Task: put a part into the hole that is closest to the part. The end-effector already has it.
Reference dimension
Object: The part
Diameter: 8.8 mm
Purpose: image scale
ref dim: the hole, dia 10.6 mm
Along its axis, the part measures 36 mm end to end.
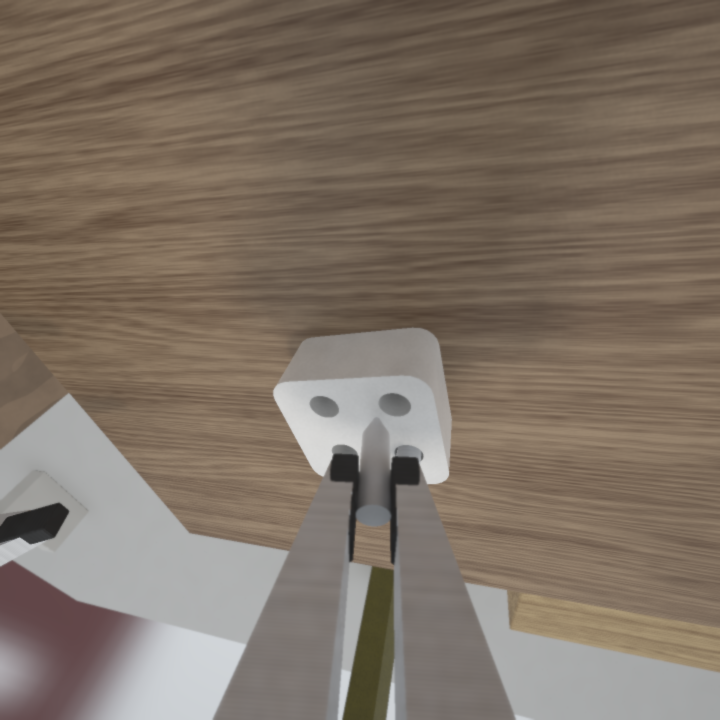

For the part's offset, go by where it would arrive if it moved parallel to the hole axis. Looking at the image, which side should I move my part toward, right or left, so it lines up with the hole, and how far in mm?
Right, 4.6 mm
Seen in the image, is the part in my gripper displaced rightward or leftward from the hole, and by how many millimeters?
Leftward, 4.6 mm
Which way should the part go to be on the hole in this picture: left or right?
right
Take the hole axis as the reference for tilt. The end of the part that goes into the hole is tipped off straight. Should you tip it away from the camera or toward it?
toward
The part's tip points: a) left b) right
a
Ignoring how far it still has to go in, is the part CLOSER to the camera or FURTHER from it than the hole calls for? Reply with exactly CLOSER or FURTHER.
FURTHER
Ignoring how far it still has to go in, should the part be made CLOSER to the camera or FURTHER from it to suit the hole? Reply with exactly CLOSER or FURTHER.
CLOSER
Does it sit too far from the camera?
Yes.
